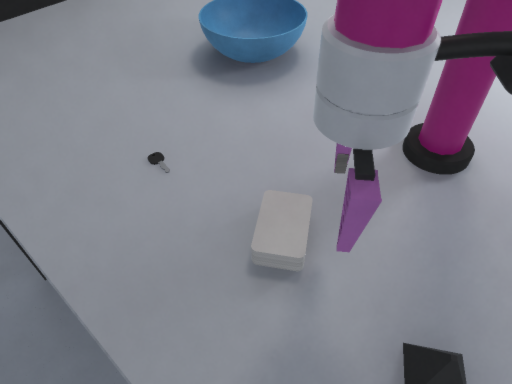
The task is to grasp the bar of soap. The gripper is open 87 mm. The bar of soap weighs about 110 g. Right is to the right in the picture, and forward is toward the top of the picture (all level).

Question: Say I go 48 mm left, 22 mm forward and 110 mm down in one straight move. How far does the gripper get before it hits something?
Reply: About 79 mm
